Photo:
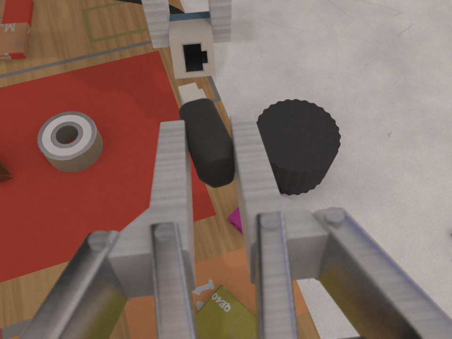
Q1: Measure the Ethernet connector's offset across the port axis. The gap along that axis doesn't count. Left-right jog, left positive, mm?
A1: -3 mm

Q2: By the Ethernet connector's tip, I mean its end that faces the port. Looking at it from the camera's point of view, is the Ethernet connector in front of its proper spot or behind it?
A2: behind

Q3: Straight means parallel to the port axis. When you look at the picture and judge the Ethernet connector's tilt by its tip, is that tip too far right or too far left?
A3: The tip is too far left.
